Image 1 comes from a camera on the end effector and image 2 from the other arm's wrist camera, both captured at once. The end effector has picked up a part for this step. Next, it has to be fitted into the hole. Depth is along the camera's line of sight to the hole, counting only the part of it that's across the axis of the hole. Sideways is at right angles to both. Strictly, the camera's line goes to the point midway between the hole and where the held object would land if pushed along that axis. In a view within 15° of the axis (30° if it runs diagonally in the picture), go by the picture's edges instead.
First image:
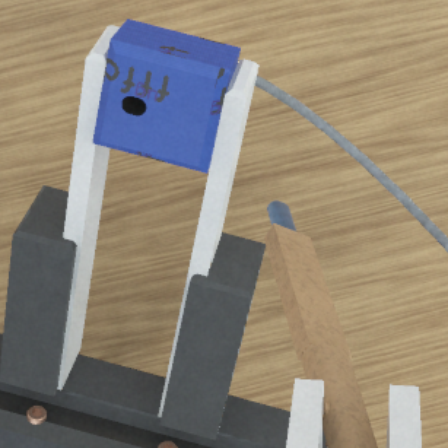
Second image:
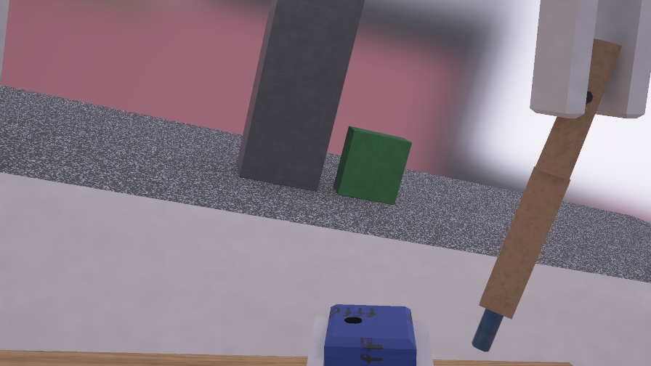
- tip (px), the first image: (278,208)
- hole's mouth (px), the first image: (133,106)
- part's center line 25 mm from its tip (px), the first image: (299,277)
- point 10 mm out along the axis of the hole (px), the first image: (121,124)
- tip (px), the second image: (480,347)
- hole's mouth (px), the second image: (353,320)
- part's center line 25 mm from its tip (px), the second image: (515,262)
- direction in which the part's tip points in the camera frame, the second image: [-0.28, 0.93, 0.25]
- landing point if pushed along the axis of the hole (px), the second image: (480,349)
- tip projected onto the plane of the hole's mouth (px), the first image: (278,206)

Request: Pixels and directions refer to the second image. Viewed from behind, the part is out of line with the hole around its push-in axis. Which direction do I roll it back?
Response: Counterclockwise

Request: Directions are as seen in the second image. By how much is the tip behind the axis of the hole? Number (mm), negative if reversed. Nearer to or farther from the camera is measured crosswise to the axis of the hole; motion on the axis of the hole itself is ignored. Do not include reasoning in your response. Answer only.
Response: -11.1

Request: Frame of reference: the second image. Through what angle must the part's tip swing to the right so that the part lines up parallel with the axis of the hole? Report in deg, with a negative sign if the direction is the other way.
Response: 17

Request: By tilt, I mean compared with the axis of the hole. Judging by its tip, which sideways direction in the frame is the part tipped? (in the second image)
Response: Left

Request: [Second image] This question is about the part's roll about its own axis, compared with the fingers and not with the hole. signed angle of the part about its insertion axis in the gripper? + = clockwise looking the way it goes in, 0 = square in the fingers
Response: +29°

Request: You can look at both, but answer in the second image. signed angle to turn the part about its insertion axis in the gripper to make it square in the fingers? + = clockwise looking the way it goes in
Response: -29°

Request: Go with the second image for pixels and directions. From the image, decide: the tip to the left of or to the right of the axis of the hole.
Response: right

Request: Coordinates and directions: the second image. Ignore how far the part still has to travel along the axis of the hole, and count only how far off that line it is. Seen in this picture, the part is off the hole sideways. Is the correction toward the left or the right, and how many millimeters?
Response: Toward the left, 34.8 mm
